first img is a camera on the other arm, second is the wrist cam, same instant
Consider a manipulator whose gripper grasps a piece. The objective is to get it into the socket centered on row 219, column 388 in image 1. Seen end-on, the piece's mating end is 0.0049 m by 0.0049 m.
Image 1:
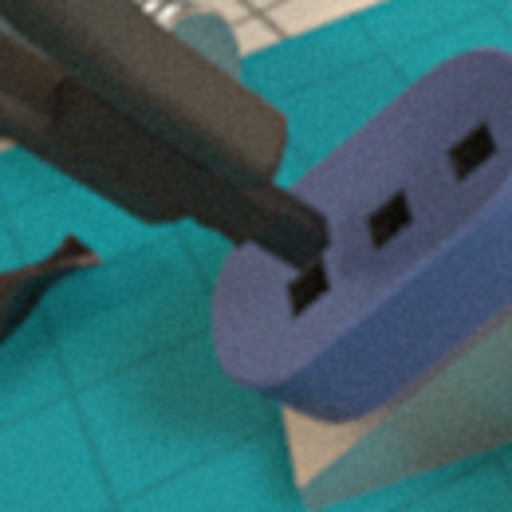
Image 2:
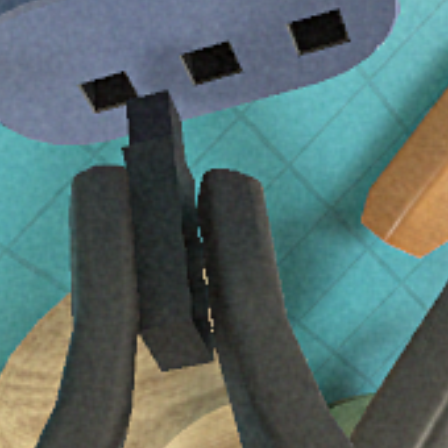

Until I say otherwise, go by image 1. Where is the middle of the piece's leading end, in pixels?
(314, 244)
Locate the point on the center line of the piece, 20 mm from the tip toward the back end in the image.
(164, 150)
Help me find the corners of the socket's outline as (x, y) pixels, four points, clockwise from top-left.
(366, 218), (401, 189), (412, 220), (375, 251)
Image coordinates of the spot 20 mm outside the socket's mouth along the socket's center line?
(251, 131)
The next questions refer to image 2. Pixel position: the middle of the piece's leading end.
(153, 108)
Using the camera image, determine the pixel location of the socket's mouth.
(211, 63)
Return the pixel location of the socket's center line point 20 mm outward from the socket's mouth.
(237, 210)
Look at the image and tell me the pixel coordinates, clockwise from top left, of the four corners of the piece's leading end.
(125, 99), (167, 88), (180, 116), (139, 127)
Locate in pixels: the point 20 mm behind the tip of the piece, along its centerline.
(167, 253)
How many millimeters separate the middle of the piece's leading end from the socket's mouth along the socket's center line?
4 mm
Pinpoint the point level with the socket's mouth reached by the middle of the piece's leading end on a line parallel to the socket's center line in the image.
(149, 81)
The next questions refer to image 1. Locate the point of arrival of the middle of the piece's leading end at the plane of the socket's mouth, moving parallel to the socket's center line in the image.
(340, 260)
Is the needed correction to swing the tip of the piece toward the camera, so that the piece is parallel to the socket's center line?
No
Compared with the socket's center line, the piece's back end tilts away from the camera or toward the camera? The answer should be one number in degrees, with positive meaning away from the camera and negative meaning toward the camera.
+3.9
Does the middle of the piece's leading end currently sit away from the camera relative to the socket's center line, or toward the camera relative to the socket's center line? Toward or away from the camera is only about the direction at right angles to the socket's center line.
Away
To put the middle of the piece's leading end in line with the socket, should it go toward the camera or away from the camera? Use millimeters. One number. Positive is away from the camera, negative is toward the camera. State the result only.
-3
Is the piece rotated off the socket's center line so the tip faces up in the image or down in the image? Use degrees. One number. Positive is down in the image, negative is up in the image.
+1.3
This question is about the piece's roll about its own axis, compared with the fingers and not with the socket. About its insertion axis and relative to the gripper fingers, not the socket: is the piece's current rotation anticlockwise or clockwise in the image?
anticlockwise
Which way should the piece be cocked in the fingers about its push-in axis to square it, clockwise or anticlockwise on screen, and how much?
clockwise, 24.7°
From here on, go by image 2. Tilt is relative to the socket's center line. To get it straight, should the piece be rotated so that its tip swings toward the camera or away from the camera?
Toward the camera
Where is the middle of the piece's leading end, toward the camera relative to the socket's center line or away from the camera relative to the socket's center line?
Away
